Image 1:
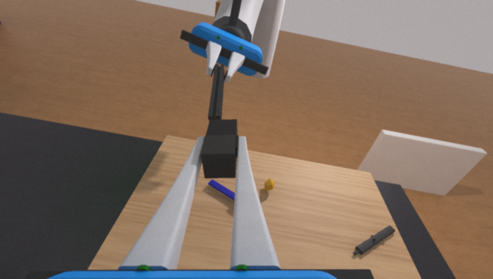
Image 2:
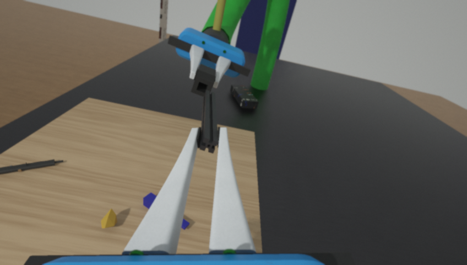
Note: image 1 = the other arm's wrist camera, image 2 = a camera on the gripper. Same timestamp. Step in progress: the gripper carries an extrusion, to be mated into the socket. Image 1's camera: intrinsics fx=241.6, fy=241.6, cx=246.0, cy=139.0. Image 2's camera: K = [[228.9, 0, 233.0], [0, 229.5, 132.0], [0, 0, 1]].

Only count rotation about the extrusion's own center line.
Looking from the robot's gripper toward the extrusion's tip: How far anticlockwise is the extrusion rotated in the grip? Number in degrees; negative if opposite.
-25
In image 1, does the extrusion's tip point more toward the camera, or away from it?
Toward
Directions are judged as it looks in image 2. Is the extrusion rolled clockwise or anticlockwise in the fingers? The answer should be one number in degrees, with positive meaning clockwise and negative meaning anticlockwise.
+25
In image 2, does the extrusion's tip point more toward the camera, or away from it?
Away
